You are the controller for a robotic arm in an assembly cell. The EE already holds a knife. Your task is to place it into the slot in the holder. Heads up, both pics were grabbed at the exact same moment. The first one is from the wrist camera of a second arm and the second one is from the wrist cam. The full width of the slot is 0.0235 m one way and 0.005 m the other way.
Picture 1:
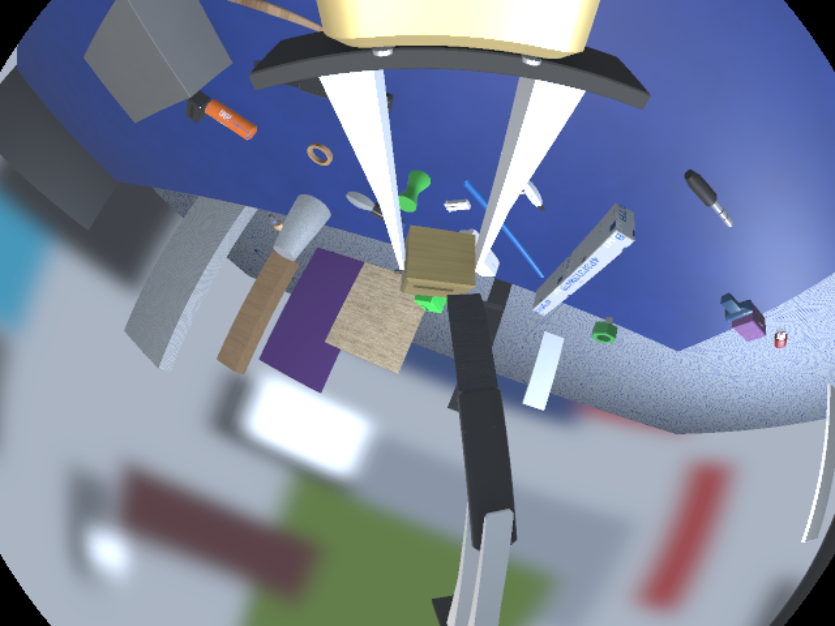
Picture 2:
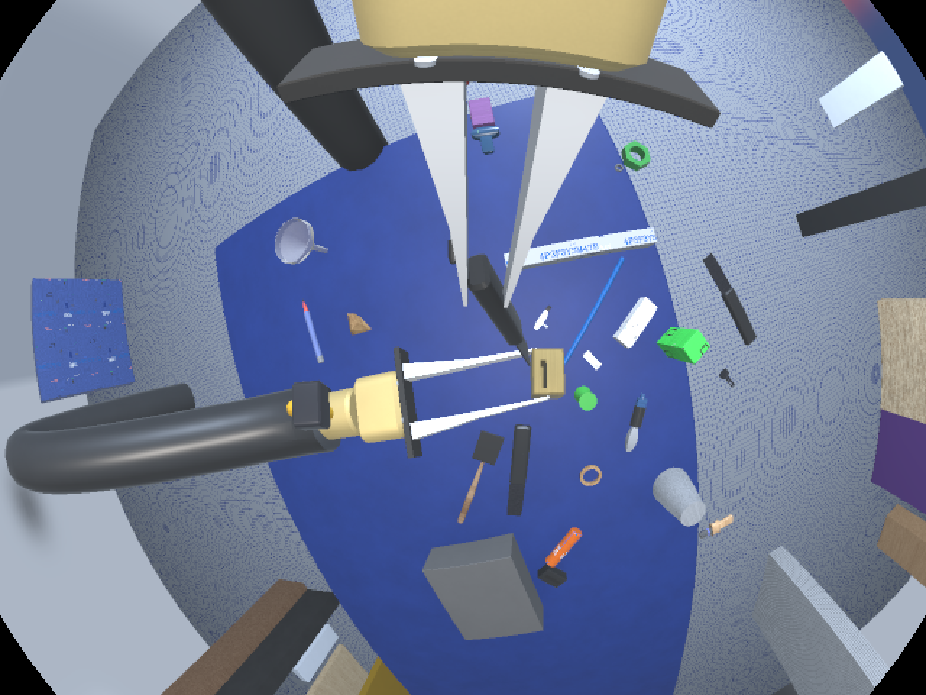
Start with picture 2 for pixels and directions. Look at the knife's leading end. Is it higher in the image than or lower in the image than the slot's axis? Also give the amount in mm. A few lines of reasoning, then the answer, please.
Leading end at (528, 355), slot at (543, 373)
Gap along the axis ≈ 5.4 mm
Pushed straight in, it lands at (528, 357)
Its miss has a component of 17.2 px up in the image
Scale that way ≈ 1.19 px/mm
Offset = 17.2 / 1.19 = 14.5 mm
Answer: higher, 14.5 mm

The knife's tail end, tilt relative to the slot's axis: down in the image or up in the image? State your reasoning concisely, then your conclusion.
Leading end at (528, 355)
50 mm back along its center line: (514, 332)
If it were straight, that would be at (532, 338)
The difference has a component of 7.8 px up in the image
At about 1.43 px/mm, that's 7.8 / 1.43 = 5.5 mm
Its tail end leans asin(5.5 / 50) = 6° that way, so its leading end points down in the image
Answer: up

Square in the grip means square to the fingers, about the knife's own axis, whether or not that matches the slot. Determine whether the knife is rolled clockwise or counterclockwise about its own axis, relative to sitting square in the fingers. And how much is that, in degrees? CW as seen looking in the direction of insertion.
counterclockwise, 7°
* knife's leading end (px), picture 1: (463, 294)
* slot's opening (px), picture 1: (433, 288)
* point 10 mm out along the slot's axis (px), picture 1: (432, 305)
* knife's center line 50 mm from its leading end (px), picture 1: (478, 387)
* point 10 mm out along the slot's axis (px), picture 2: (544, 371)
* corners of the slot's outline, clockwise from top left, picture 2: (540, 359), (546, 359), (546, 388), (540, 388)
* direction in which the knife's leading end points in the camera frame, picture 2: [0.36, 0.34, 0.87]
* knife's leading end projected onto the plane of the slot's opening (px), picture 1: (463, 284)

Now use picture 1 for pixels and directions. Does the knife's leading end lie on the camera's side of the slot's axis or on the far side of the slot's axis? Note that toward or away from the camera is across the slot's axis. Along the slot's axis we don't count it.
camera's side

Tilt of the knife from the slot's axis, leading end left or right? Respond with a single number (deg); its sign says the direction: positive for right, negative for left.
-9

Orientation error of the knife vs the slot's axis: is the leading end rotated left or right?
left
